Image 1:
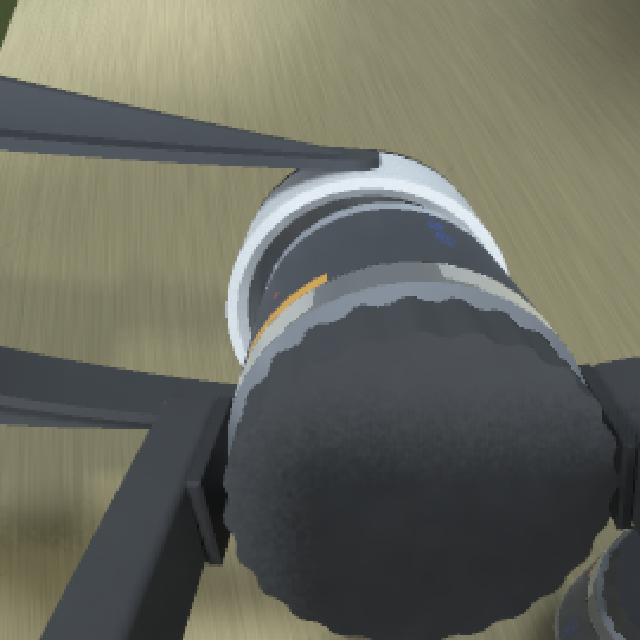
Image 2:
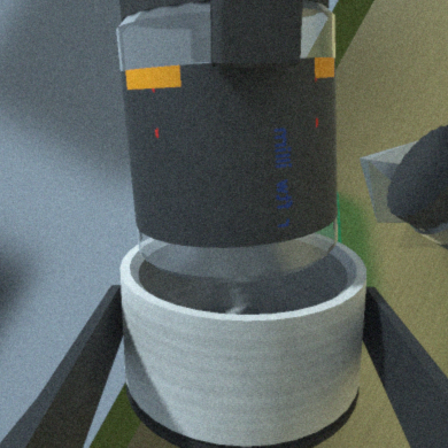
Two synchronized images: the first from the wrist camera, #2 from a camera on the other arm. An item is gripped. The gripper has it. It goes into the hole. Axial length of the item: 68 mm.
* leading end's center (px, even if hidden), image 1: (384, 318)
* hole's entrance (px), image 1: (370, 316)
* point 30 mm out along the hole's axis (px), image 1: (379, 385)
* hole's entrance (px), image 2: (242, 259)
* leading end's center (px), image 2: (237, 243)
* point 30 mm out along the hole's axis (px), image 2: (243, 142)
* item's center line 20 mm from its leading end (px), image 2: (233, 167)
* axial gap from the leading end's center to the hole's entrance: 3 mm
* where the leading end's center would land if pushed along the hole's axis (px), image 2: (237, 255)
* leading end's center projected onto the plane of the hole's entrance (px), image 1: (383, 312)
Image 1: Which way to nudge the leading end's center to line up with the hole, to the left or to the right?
left
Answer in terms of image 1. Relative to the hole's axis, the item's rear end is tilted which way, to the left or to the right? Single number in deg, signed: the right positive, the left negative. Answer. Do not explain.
1
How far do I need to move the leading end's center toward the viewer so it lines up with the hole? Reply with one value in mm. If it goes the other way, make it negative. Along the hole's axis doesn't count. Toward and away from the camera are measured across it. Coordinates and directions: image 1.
-1
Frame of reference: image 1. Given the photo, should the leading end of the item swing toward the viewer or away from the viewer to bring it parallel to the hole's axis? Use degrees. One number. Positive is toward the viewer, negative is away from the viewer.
3
